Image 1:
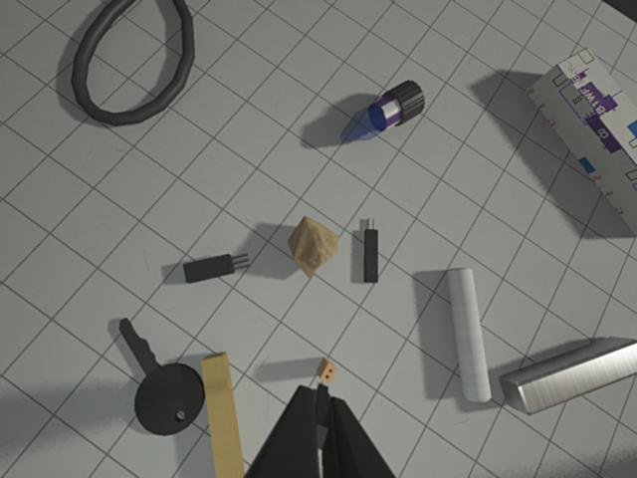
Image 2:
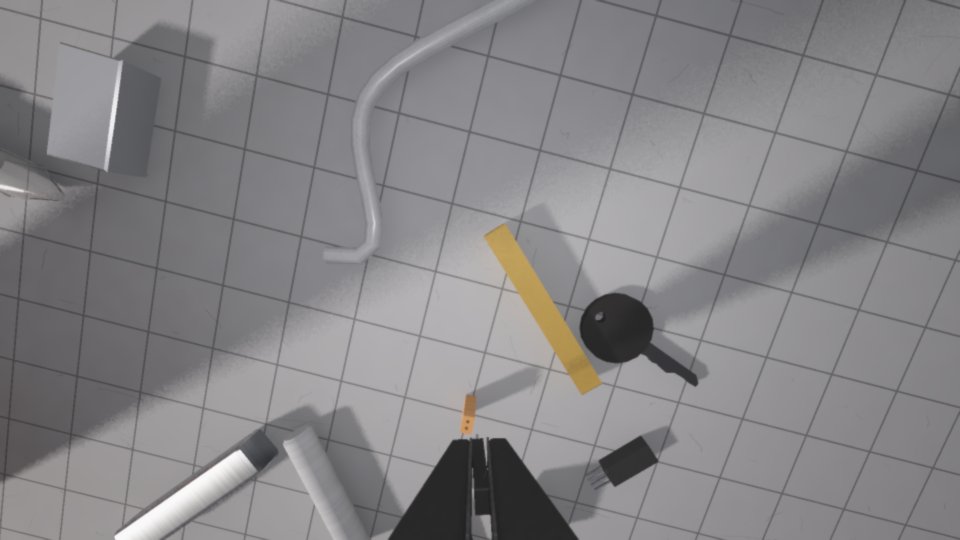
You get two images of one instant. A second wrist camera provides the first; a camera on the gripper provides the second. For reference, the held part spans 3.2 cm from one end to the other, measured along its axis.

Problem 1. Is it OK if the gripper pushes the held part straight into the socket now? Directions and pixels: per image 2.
No. Swing the held part's tail end 3° to the left and 10° further from the camera, pivoting on its tip. Turn it 12° clockwise, as seen from its tail end. Move the held part 0.0037 m to the left and 0.0031 m further from the camera. Then push it straight in.
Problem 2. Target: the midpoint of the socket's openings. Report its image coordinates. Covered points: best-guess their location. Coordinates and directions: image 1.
[328, 373]
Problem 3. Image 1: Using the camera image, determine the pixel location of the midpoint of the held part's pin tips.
[320, 385]
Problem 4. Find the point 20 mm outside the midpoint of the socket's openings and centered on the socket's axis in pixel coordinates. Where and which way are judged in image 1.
[336, 387]
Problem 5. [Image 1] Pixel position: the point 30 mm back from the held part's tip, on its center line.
[319, 432]
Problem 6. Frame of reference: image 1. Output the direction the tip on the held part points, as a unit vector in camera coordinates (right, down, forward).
[0.02, 0.07, 1.00]
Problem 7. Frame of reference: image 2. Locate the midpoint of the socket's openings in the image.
[467, 425]
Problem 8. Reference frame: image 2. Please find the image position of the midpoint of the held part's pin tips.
[477, 439]
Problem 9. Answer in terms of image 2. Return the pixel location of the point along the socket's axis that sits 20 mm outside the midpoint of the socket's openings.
[463, 463]
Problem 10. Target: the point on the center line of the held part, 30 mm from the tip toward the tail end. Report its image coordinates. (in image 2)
[481, 497]
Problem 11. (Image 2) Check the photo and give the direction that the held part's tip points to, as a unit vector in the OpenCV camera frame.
[-0.05, 0.04, 1.00]
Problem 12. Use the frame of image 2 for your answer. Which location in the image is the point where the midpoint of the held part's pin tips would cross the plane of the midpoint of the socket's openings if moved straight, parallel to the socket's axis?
[478, 418]
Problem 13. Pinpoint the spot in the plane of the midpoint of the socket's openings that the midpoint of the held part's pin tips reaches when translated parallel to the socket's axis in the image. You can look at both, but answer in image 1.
[317, 377]
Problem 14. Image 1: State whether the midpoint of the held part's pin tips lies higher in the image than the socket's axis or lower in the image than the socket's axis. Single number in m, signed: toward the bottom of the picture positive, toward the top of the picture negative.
0.0013
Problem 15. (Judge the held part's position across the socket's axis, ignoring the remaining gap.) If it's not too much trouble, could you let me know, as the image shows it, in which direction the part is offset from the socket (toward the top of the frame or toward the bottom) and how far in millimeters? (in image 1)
Toward the bottom of the frame, 1.3 mm
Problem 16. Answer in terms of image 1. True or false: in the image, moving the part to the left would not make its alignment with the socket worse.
False
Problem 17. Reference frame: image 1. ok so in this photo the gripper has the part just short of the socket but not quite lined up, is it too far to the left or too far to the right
too far to the left
